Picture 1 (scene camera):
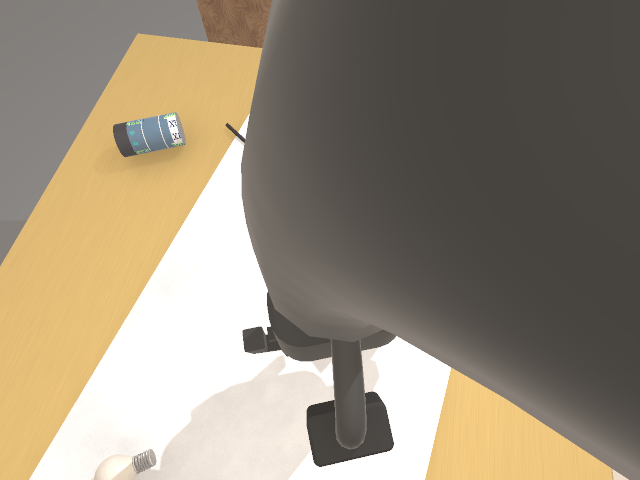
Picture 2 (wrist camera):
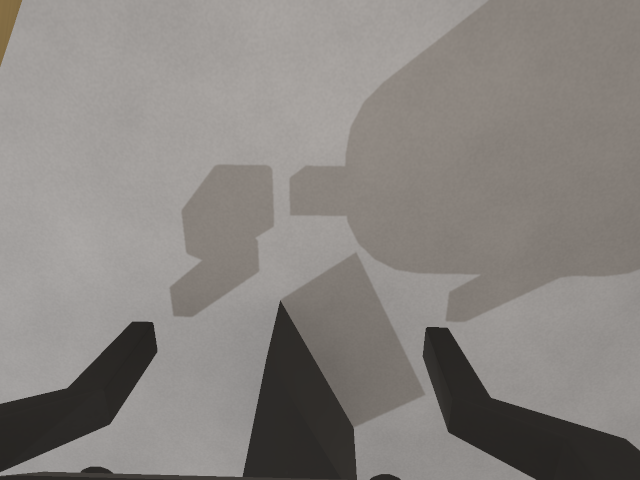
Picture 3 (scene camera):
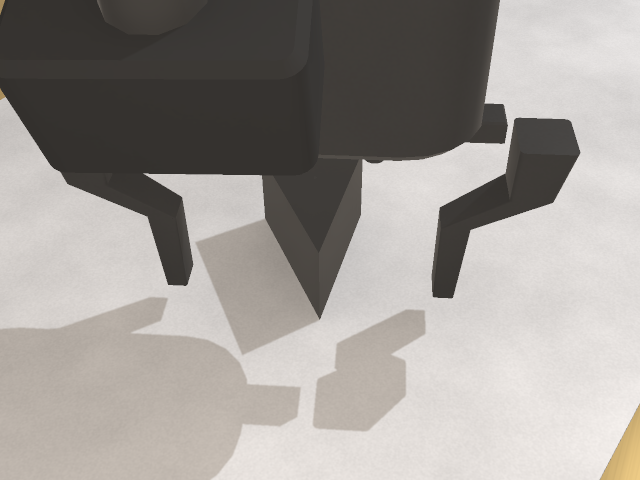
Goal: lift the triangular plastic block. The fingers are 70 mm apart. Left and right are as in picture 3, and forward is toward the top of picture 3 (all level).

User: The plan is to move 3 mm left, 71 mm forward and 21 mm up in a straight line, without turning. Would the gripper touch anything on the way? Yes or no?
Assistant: No
